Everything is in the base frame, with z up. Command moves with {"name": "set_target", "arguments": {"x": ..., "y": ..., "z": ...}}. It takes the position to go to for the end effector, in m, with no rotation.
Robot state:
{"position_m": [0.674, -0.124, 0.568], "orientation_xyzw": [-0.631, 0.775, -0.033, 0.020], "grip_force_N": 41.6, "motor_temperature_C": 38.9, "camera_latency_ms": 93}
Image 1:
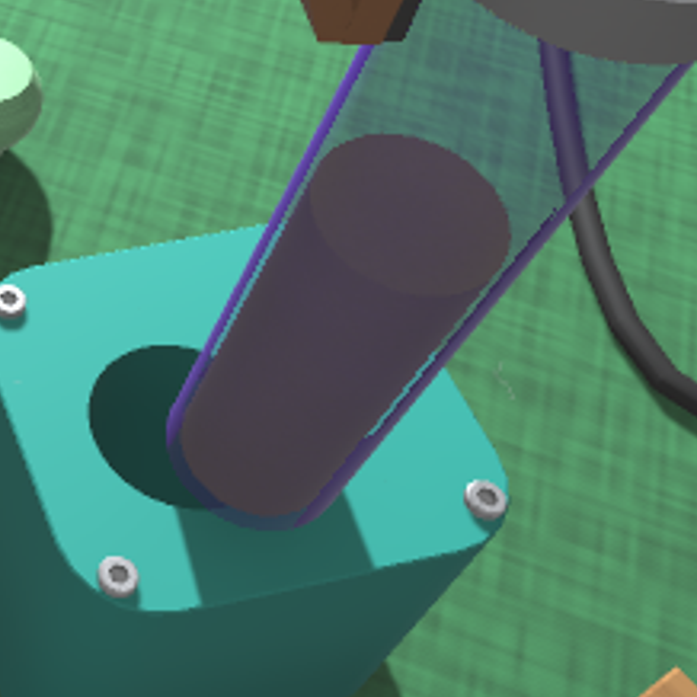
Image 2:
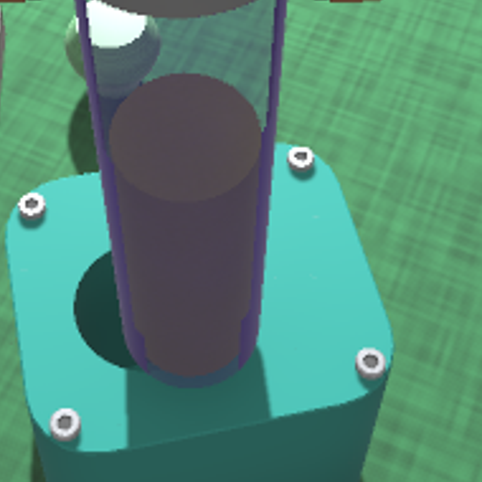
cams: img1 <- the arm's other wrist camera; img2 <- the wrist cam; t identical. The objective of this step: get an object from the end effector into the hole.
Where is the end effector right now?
[0.674, -0.124, 0.568]
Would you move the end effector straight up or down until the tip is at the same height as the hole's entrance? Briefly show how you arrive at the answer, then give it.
Now at [0.674, -0.124, 0.568]
Move by [0.000, 0.000, -0.002]
x: 0.674 + 0.000 = 0.674
y: -0.124 + 0.000 = -0.124
z: 0.568 - 0.002 = 0.566
=> {"name": "set_target", "arguments": {"x": 0.674, "y": -0.124, "z": 0.566}}
